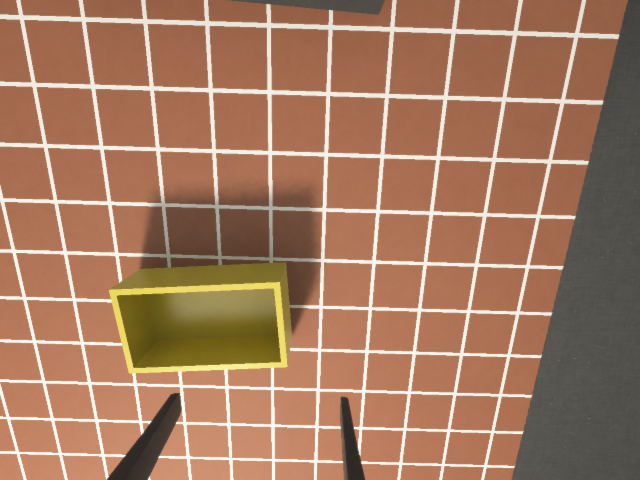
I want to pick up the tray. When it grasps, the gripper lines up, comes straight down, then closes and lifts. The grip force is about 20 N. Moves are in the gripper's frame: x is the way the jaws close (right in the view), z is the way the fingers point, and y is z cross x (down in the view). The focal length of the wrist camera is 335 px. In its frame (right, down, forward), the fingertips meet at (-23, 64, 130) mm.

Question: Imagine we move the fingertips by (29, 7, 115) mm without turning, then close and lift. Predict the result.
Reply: A finger hits the tray on the way in.

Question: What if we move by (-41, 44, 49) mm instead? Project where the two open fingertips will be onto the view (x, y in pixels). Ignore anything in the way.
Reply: (150, 400) and (260, 402)

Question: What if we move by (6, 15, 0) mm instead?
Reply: (198, 432) and (352, 435)

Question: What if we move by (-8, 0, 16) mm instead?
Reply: (177, 373) and (320, 376)
